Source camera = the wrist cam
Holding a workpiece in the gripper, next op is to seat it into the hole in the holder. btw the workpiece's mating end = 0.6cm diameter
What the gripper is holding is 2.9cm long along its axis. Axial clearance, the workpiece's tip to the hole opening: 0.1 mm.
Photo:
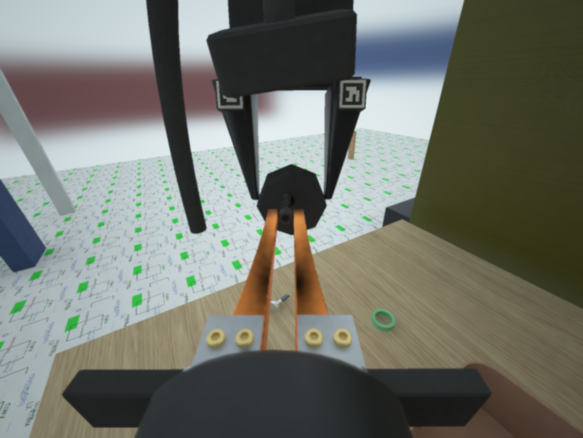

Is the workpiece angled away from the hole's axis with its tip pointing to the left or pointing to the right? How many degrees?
0°

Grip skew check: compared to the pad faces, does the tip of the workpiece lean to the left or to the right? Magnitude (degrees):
0°

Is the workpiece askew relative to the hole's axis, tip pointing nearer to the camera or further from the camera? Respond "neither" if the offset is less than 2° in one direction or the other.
neither

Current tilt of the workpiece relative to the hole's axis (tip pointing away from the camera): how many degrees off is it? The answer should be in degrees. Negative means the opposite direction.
0

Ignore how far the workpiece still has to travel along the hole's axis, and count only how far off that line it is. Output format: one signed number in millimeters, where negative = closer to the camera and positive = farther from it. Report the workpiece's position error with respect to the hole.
-3.4
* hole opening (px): x=289, y=201
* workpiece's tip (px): x=286, y=197
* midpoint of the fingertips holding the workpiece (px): x=285, y=211
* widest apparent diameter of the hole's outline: 11 px
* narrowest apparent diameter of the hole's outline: 10 px
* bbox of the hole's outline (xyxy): [284, 197, 294, 206]
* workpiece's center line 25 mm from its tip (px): x=285, y=215
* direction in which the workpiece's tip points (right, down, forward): [0.00, -0.50, 0.86]
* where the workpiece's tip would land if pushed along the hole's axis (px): x=286, y=197
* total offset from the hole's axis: 4.1 mm
